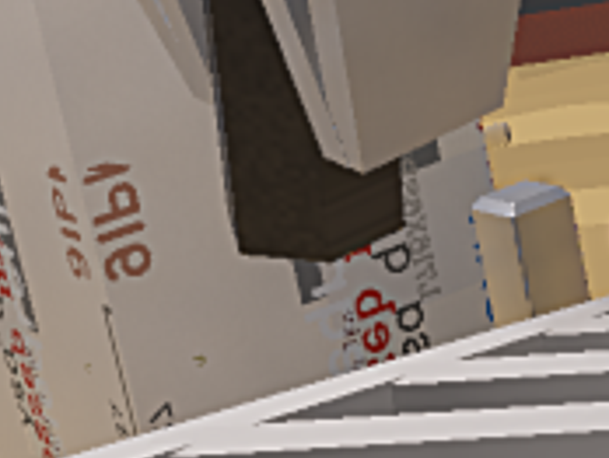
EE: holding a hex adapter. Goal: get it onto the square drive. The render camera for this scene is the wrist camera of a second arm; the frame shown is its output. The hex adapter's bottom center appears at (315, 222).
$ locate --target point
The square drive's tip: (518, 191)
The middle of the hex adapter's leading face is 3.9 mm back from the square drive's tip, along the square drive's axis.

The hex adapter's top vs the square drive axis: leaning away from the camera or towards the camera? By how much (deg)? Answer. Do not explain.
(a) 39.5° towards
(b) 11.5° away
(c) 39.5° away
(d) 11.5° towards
d

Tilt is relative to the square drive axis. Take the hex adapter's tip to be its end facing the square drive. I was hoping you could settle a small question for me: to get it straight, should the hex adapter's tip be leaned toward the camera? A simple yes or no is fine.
Yes

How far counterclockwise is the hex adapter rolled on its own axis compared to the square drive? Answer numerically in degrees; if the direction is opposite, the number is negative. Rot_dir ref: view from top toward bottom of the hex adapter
+7.5

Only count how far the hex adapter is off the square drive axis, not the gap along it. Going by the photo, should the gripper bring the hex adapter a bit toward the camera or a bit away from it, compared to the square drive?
A bit away from the camera, 10.9 mm.

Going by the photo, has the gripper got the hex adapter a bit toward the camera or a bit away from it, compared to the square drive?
A bit toward the camera, 10.9 mm.

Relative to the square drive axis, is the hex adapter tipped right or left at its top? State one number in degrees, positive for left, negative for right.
-6.7

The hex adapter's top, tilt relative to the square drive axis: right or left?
Right
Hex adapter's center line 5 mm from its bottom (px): (310, 164)
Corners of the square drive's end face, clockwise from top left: (475, 197), (525, 178), (562, 185), (511, 205)
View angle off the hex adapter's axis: 63.3°
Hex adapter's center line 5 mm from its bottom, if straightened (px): (302, 161)
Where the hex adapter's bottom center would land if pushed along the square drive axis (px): (326, 270)
